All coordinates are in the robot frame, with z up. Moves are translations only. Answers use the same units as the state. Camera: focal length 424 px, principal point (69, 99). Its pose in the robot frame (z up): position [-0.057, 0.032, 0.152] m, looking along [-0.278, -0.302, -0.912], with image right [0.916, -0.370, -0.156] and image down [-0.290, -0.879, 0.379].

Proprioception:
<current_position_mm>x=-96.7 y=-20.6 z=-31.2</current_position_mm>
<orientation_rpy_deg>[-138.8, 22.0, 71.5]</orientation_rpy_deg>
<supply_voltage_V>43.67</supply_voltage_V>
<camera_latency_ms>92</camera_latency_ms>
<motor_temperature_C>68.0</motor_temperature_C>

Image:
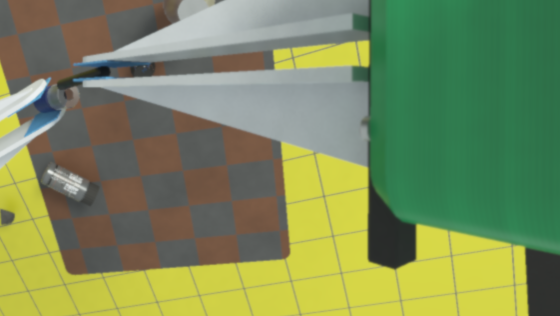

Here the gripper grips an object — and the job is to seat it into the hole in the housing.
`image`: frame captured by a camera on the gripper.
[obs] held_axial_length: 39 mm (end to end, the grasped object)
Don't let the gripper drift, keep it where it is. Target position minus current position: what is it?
x=0.0 y=0.0 z=0.0
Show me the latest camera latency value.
92 ms
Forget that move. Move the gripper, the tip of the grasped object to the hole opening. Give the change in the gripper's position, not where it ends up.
x=1.5 y=-6.5 z=-0.9
